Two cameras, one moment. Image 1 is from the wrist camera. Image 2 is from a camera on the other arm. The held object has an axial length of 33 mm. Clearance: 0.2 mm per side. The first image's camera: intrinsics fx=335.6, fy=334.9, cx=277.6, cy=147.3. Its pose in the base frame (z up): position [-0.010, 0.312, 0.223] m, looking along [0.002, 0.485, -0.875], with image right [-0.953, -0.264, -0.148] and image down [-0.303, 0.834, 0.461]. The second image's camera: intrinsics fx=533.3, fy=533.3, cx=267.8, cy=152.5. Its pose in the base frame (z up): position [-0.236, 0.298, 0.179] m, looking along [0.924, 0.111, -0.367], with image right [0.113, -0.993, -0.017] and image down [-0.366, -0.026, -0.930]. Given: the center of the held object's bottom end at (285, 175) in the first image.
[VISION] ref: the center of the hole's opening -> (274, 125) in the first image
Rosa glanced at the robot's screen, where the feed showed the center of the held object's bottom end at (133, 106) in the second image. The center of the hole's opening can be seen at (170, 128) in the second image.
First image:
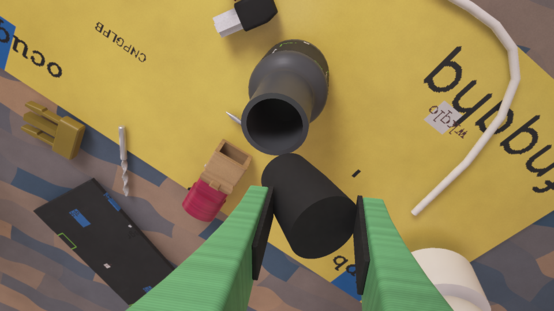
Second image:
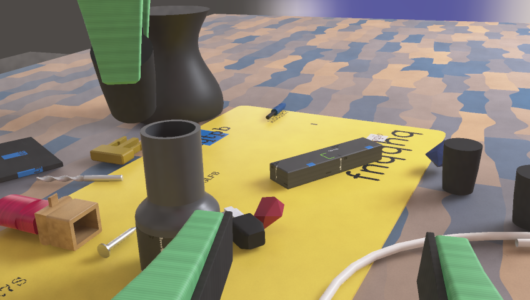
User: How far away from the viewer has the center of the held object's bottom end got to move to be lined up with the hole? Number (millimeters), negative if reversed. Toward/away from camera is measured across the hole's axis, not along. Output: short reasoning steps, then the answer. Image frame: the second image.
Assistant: The second image: leading end at (133, 106), hole at (170, 128)
The first image: leading end at (285, 175), hole at (274, 125)
Let g be the gap along the axis, d the offset away from the second image's camera, and s the offset to the right in the second image
s ≈ -15.5 mm
In the second image it looks 11.1 mm out along the axis: 0.95 g + 0.32 d + 0.01 s = 11.1
In the first image it looks 11.2 mm across the axis (right is positive): -0.91 d - 0.41 s = 11.2
Solving: g = 13.6 mm, d = -5.3 mm
Answer: 5.3

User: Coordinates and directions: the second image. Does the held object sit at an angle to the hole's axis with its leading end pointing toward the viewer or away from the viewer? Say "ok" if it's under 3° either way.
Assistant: Away

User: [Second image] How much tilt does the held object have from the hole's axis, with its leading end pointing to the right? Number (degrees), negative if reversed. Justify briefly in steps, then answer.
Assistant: Leading end at (133, 106)
10 mm back along its center line: (130, 90)
If it were straight, that would be at (130, 84)
The difference has a component of 1.1 px to the left
At about 2.37 px/mm, that's 1.1 / 2.37 = 0.5 mm
Its rear end leans asin(0.5 / 10) = 3° that way, so its leading end points to the right
Answer: 3

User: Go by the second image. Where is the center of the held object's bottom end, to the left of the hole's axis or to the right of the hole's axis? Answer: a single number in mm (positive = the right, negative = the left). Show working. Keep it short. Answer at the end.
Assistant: Leading end at (133, 106), hole at (170, 128)
Gap along the axis ≈ 13.7 mm
Pushed straight in, it lands at (136, 135)
Its miss has a component of 34.3 px to the left
Scale that way ≈ 2.22 px/mm
Offset = 34.3 / 2.22 = 15.5 mm
Answer: -15.5

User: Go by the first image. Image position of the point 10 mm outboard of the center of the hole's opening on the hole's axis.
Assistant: (270, 136)

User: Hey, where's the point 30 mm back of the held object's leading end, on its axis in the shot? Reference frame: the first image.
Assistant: (321, 223)

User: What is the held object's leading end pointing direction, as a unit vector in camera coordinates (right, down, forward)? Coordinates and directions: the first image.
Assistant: [-0.37, -0.44, 0.82]

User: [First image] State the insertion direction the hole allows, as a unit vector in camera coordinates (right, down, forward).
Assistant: [0.15, -0.46, 0.87]

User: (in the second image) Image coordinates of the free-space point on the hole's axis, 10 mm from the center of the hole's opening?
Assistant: (168, 108)

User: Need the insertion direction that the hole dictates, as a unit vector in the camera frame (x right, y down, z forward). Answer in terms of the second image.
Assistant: [0.02, 0.93, 0.37]

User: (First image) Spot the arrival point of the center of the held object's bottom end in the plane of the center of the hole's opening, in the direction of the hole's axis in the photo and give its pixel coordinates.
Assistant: (289, 158)

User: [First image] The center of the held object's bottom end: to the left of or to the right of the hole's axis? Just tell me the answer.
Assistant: Right

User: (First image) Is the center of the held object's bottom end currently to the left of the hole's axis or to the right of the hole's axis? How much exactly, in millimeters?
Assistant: Right, 10.2 mm
